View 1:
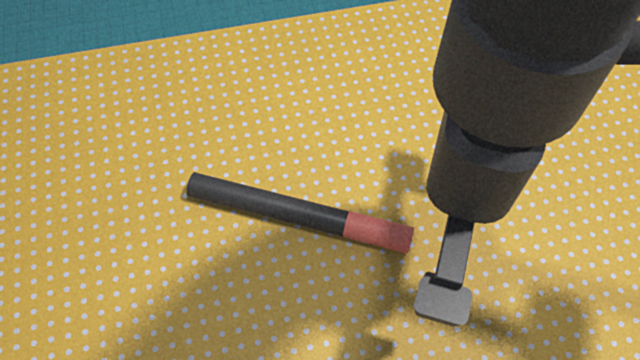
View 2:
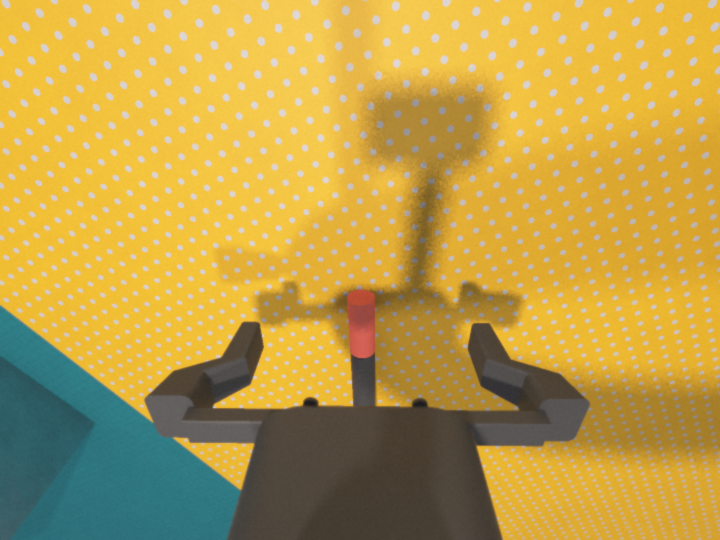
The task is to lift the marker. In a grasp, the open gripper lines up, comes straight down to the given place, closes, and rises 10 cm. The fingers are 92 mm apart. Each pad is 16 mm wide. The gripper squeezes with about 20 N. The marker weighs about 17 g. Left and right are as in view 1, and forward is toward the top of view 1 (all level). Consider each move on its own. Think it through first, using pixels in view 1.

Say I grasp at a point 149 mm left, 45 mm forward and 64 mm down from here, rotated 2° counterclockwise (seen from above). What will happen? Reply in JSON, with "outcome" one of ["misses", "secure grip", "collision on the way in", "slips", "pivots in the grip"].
Open fingertips: [166, 256] and [217, 135]
Their height above the table: -4 mm
Way in: a finger hits the table at [174, 256].
Answer: {"outcome": "collision on the way in"}

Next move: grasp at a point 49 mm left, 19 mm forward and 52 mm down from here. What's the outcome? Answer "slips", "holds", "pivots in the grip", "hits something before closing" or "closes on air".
Open fingertips: [328, 290] and [369, 160]
Their height above the table: 8 mm
Way in: clear.
The fingers overlap it by 8 mm from their tips.
Width at the pads: 15 mm
Once gripped, the pads press on it head-on.
Weight: about 17 g
Center of mass: [299, 211], 31 mm horizontally from the middle of where it's gripped
The pads can hold that.
Answer: holds

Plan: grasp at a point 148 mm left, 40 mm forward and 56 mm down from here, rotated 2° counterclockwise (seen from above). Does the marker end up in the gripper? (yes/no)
Open fingertips: [164, 258] and [216, 133]
Their height above the table: 5 mm
Way in: clear.
The fingers overlap it by 12 mm from their tips.
Width at the pads: 15 mm
Once gripped, the pads press on it head-on.
Weight: about 17 g
Center of mass: [299, 211], 68 mm horizontally from the middle of where it's gripped
The pads can hold that.
Answer: yes

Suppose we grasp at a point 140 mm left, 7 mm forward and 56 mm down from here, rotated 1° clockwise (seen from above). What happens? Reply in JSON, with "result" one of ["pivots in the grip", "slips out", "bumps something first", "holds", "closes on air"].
Open fingertips: [167, 312] and [229, 179]
Their height above the table: 4 mm
Way in: clear.
The fingers overlap it by 12 mm from their tips.
Width at the pads: 21 mm
Once gripped, the pads press on it head-on.
Weight: about 17 g
Center of mass: [299, 211], 51 mm horizontally from the middle of where it's gripped
The pads can hold that.
Answer: {"result": "holds"}

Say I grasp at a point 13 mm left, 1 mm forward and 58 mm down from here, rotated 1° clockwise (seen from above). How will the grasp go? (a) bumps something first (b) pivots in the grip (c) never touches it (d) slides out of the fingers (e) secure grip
Open fingertips: [390, 324] and [427, 189]
Their height above the table: 2 mm
Way in: clear.
The fingers overlap it by 14 mm from their tips.
Width at the pads: 15 mm
Once gripped, the pads press on it head-on.
Weight: about 17 g
Center of mass: [299, 211], 68 mm horizontally from the middle of where it's gripped
The pads can hold that.
Answer: e
